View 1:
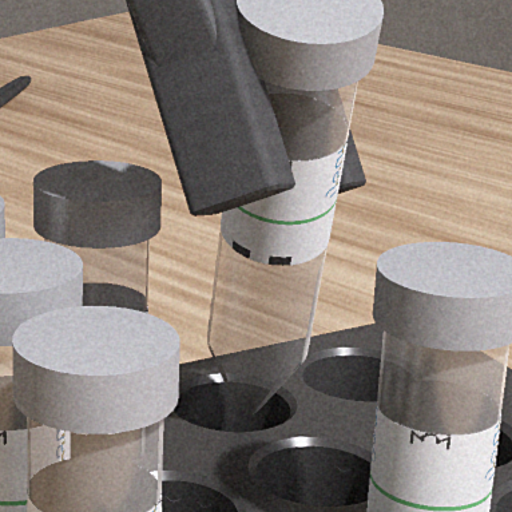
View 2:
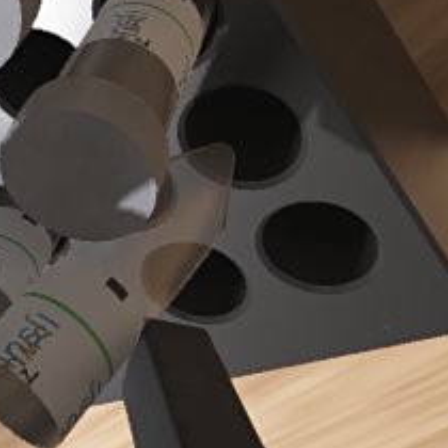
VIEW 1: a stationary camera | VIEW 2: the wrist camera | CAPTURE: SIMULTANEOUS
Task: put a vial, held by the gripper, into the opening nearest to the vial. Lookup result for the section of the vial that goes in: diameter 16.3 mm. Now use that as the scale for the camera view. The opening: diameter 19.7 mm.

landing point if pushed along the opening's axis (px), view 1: [247, 409]
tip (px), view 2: [224, 152]
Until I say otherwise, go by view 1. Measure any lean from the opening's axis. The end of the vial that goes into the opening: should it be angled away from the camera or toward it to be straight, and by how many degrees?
Toward the camera, 19°
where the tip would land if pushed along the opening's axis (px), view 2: [224, 149]
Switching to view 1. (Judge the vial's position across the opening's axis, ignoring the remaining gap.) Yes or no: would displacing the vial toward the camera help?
No
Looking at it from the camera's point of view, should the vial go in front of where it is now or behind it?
behind
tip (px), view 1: [247, 405]
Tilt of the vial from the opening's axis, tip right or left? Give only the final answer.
left
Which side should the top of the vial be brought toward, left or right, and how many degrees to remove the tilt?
Left, 4°
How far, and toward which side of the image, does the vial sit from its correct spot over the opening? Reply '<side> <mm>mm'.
right 2.6mm
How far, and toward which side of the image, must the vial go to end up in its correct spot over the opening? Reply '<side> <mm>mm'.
left 2.6mm
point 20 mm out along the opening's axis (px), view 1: [237, 292]
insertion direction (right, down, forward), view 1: [0.00, 0.92, 0.39]
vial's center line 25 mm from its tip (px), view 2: [145, 243]
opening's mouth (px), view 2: [240, 138]
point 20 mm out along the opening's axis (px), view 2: [222, 213]
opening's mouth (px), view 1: [232, 401]
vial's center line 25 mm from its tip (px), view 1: [264, 294]
